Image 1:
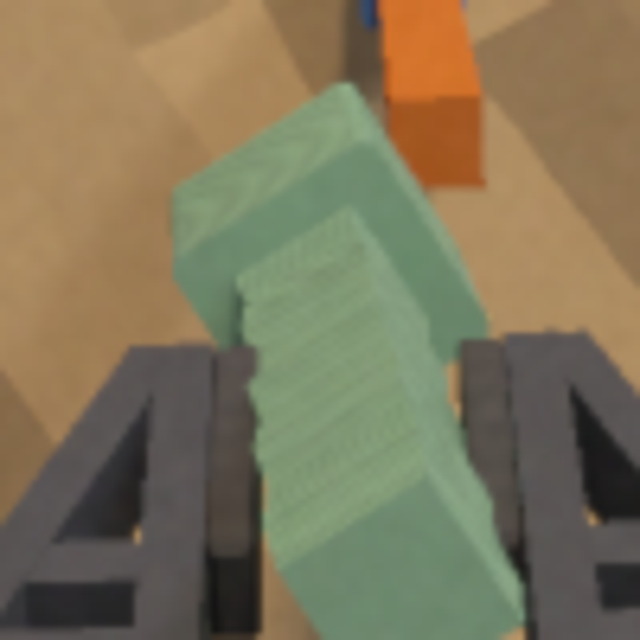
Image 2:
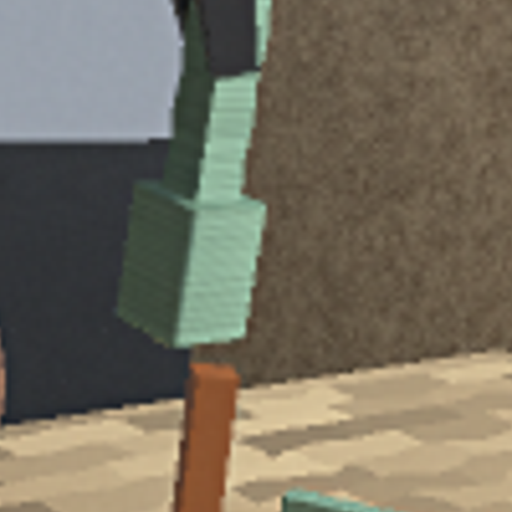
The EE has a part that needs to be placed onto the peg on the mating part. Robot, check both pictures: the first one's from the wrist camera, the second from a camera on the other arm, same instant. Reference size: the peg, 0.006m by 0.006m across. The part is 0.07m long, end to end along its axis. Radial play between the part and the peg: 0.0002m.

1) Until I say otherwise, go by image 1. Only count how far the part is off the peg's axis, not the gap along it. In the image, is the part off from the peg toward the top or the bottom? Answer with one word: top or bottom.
bottom
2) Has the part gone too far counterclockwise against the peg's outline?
Yes
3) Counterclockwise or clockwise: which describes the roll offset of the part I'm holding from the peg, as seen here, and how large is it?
Counterclockwise, 30°.
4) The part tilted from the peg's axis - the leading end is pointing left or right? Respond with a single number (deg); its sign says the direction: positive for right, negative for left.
-3
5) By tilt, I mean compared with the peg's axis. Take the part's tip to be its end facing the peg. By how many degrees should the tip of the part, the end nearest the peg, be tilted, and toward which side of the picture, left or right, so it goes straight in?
3° to the right
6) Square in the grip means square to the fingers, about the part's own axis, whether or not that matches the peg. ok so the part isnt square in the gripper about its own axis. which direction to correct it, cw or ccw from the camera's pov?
cw
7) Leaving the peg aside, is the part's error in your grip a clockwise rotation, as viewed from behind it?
No
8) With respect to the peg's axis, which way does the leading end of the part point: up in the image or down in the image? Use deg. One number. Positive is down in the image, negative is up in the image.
1
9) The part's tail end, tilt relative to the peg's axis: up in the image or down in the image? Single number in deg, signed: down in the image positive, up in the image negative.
-1
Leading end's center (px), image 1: [314, 224]
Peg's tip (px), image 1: [437, 143]
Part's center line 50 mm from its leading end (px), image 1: [368, 455]
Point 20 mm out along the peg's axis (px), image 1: [448, 218]
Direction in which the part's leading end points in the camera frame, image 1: [-0.07, -0.08, 0.99]
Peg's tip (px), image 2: [214, 371]
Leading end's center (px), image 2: [179, 327]
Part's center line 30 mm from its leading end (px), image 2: [211, 122]
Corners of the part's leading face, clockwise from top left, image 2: [112, 316], [185, 307], [246, 339], [172, 348]
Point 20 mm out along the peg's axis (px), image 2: [232, 231]
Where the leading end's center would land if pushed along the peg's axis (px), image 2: [176, 352]
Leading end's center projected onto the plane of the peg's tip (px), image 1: [315, 210]
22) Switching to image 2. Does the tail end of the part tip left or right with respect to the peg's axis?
Right
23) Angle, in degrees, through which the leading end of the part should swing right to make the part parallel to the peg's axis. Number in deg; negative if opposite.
2
